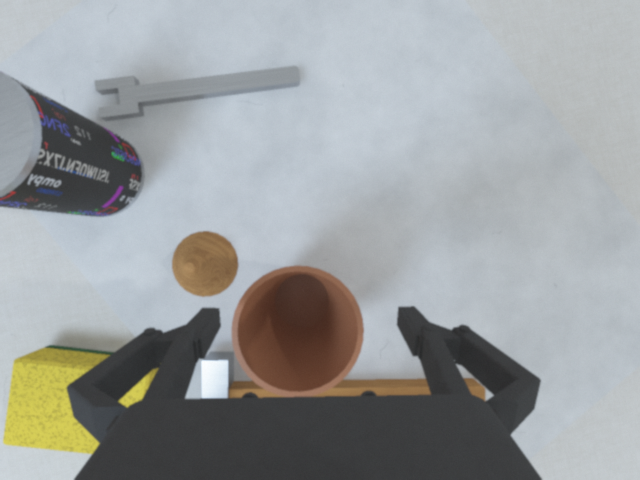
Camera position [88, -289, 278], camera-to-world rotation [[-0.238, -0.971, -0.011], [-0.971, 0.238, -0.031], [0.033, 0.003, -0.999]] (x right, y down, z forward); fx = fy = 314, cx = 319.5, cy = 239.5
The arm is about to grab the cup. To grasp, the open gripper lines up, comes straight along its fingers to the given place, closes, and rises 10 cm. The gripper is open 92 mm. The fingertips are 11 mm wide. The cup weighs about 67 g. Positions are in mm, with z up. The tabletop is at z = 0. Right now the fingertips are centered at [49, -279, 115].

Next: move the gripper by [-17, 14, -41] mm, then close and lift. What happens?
It's held firmly, and lifts cleanly.

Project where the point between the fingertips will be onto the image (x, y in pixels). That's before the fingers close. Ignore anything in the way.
[294, 331]

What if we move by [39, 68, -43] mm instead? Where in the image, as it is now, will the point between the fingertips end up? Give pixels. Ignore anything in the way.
[193, 267]

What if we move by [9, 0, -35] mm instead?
[306, 288]

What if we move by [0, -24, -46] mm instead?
[345, 290]

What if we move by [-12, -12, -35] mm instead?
[333, 316]
